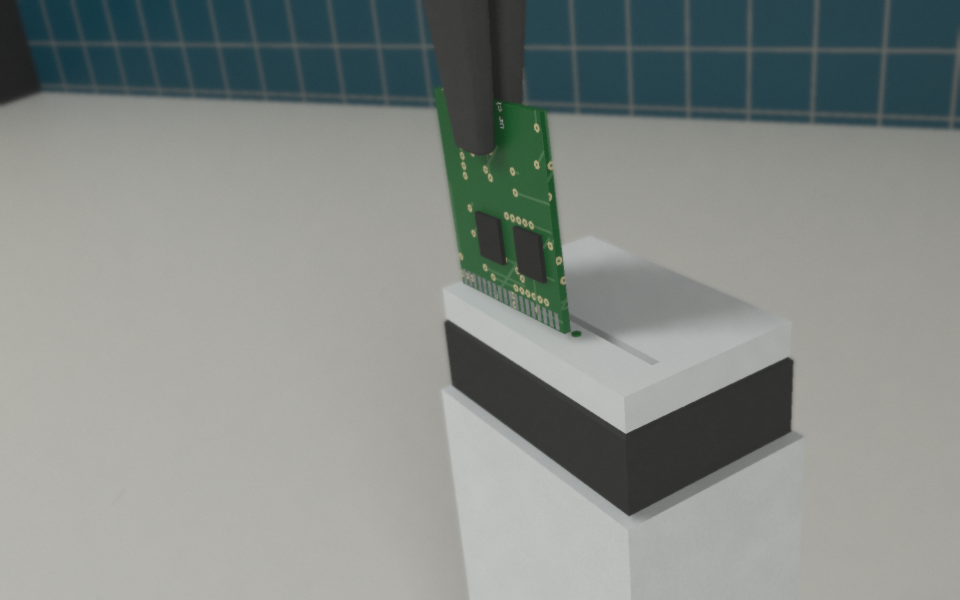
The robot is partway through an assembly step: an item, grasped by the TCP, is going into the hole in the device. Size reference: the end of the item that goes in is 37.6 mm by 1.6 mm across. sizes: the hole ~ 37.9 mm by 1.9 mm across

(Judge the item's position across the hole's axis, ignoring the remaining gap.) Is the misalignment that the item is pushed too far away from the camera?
Yes
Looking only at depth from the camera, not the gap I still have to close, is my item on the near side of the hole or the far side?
It's on the far side.
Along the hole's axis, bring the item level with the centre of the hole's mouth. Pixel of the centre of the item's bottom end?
(513,310)
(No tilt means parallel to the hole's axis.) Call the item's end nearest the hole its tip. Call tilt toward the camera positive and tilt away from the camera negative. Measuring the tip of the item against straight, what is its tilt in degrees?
+1.7°
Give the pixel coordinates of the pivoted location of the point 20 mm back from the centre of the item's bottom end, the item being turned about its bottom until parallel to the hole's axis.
(504,216)
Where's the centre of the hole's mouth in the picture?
(591,328)
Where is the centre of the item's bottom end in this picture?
(513,306)
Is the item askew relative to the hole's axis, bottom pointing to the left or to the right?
right
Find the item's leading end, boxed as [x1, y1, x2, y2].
[463, 281, 570, 334]
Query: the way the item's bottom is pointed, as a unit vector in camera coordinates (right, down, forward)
[0.13, 0.91, 0.40]
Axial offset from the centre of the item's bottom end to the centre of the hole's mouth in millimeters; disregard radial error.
1 mm
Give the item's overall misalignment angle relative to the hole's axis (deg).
2.6°
